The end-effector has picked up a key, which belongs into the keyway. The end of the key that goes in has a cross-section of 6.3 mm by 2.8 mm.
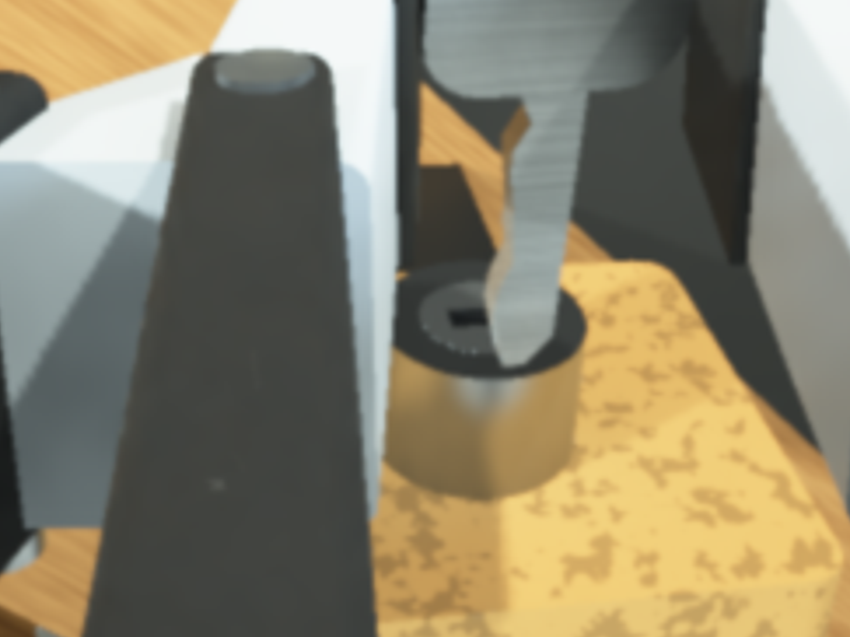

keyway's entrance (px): (482, 316)
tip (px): (509, 354)
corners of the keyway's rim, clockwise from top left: (445, 310), (511, 306), (518, 323), (452, 327)
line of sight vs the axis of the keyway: 57 deg
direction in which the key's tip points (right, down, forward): [-0.07, 0.86, 0.51]
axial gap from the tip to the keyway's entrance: 6 mm
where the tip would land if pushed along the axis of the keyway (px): (503, 412)
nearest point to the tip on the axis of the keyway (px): (486, 262)

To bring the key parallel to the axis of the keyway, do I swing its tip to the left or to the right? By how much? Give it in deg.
right, 1 deg

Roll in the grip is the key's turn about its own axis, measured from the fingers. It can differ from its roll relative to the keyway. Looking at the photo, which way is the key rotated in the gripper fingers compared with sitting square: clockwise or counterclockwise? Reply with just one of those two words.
counterclockwise

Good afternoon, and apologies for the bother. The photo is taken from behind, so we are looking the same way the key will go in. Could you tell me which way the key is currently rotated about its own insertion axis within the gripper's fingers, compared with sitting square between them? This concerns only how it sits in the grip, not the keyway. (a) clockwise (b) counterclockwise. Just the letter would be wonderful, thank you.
b

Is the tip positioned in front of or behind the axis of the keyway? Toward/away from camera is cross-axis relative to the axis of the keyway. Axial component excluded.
in front

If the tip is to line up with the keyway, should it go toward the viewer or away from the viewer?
away

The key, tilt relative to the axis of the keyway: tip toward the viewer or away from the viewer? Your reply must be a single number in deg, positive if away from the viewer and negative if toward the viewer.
+7
